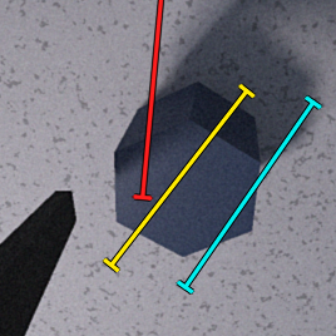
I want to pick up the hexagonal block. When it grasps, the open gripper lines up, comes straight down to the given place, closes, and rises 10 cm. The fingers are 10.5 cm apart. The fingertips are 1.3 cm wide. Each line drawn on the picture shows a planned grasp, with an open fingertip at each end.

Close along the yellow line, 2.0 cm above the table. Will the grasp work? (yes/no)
yes
